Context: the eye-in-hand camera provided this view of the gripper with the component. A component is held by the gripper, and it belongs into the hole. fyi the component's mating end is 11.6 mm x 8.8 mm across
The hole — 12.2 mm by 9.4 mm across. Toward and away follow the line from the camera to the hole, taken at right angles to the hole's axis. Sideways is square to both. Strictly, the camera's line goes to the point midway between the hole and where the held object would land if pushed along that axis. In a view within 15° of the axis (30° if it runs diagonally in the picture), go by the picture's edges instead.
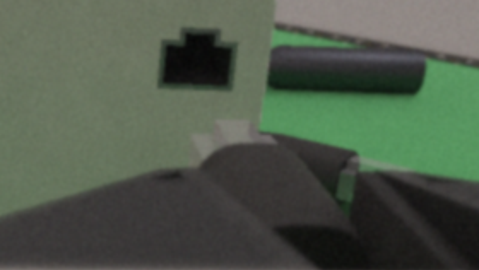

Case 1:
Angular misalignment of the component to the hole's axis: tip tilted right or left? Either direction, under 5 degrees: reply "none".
none
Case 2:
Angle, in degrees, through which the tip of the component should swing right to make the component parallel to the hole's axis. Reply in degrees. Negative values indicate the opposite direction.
0
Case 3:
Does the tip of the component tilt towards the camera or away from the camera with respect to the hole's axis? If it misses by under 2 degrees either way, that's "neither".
neither
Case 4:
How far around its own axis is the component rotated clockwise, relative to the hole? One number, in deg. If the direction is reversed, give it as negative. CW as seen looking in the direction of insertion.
-1
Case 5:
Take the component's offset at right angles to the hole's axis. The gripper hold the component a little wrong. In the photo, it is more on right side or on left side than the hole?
Left side
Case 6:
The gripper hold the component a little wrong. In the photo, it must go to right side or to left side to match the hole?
Right side
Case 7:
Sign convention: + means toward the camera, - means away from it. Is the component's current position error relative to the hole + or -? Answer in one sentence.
The error is -.
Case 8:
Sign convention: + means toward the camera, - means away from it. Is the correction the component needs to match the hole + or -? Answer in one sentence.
The correction is +.
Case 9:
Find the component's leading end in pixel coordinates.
(228, 156)
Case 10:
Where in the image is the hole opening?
(197, 65)
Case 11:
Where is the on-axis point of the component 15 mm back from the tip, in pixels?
(248, 191)
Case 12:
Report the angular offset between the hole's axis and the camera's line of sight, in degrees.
15
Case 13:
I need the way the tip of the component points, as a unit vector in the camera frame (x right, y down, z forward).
[0.00, -0.43, 0.90]
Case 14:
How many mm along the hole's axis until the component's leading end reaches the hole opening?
Unclear from nearly end-on: about 22 to 39 mm. A look from the side would settle it.
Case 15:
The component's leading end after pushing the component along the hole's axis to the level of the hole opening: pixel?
(194, 96)
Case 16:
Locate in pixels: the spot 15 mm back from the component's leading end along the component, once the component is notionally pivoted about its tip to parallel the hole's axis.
(248, 191)
